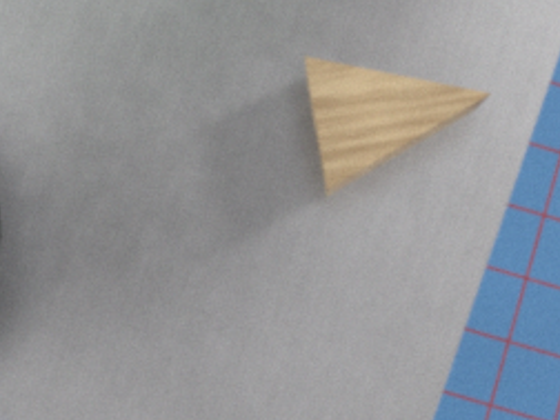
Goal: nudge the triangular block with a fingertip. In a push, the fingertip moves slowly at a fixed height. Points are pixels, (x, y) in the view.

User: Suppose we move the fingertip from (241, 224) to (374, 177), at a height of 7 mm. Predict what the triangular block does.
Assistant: It slides, and turns counterclockwise by about 45° (seen from above).
